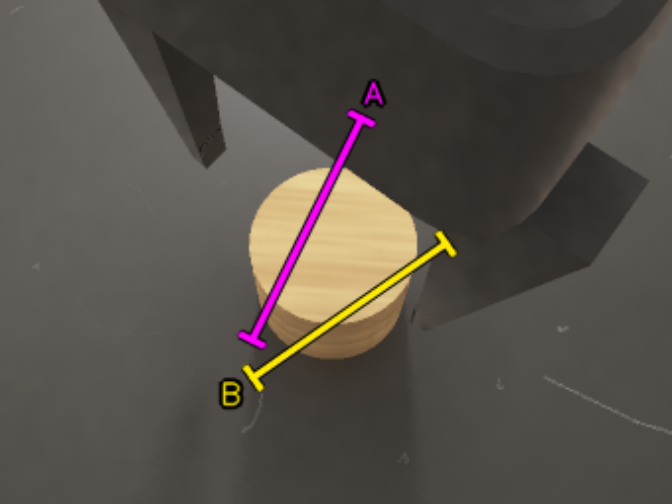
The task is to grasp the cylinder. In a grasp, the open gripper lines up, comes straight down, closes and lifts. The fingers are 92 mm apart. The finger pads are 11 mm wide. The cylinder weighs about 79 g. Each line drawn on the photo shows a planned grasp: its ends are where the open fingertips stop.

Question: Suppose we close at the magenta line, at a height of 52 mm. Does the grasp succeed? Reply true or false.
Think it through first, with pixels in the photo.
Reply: Open fingertips: [252, 340] and [361, 118]
Way in: clear.
Between the pads: nothing. They close 3 mm short of it.
Answer: false
